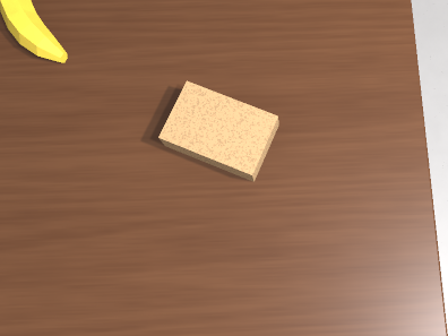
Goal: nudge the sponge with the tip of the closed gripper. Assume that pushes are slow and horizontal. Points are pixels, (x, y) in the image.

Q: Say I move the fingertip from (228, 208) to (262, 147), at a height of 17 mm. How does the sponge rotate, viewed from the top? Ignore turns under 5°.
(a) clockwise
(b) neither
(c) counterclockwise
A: c
